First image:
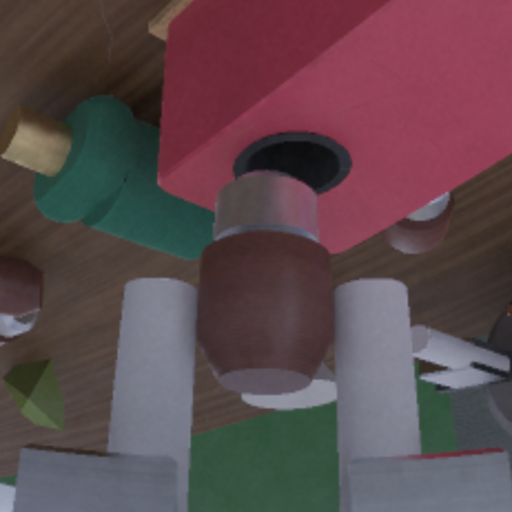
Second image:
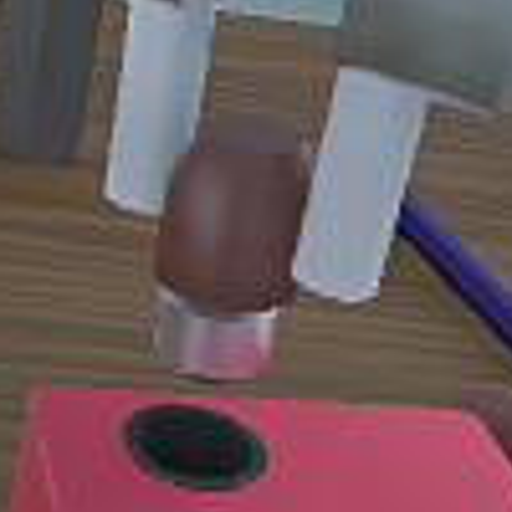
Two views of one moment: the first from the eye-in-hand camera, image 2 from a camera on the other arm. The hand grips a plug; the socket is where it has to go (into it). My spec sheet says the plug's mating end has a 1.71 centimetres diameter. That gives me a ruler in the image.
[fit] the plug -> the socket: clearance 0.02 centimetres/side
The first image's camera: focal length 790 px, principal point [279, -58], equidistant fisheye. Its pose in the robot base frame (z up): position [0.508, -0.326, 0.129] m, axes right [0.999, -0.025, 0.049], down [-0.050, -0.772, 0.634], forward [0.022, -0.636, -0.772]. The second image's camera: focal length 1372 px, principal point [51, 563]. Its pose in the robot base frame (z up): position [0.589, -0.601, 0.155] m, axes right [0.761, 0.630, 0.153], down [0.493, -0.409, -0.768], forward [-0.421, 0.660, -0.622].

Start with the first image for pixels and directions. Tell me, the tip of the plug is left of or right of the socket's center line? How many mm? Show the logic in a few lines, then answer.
Tip at [266, 189], socket at [292, 168]
Gap along the axis ≈ 8.8 mm
Pushed straight in, it lands at [264, 148]
Its miss has a component of 26.5 px left
Scale that way ≈ 5.55 px/mm
Offset = 26.5 / 5.55 = 4.8 mm
Answer: left, 4.8 mm
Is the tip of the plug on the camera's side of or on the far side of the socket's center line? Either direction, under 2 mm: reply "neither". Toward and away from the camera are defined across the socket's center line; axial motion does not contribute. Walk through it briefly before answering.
The first image: tip at [266, 189], socket at [292, 168]
The second image: tip at [207, 364], socket at [194, 444]
Let g be the gap along the axis, d the offset away from the first image's camera, and s the offset to the right in the first image
s ≈ -4.8 mm
In the first image it looks 3.3 mm out along the axis: 0.83 g + 0.56 d + 0.01 s = 3.3
In the second image it looks 11.9 mm out along the axis: 0.85 g - 0.48 d - 0.24 s = 11.9
Solving: g = 8.7 mm, d = -6.9 mm
Answer: camera's side
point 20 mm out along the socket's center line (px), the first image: [299, 263]
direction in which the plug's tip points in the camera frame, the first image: [0.00, -0.64, 0.76]
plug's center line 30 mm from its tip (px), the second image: [247, 169]
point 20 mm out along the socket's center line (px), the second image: [226, 325]
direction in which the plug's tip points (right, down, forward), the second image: [-0.11, 0.79, 0.61]
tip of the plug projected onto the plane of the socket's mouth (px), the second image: [194, 414]
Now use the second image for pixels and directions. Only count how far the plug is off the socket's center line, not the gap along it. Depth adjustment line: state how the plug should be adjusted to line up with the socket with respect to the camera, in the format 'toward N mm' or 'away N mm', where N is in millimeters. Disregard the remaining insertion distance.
toward 8.3 mm
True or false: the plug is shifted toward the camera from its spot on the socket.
False
